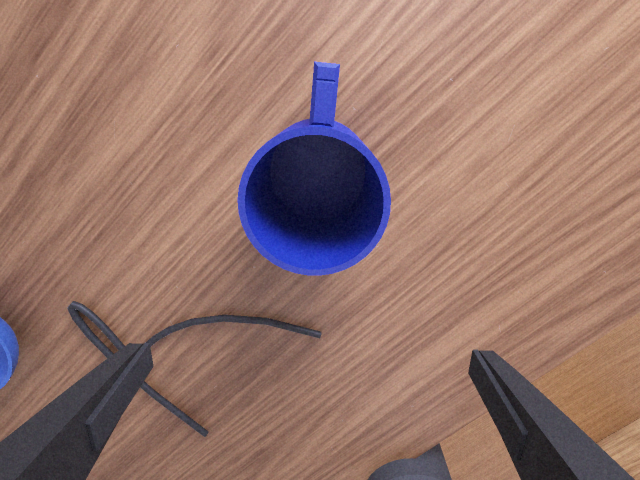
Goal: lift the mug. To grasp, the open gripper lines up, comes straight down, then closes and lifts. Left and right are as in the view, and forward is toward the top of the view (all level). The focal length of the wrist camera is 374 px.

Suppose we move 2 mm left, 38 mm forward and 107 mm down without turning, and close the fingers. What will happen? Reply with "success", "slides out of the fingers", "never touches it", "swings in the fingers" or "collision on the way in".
success

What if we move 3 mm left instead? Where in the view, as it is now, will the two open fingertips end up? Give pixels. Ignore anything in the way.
[143, 354] and [460, 360]

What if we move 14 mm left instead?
[106, 353] and [423, 360]
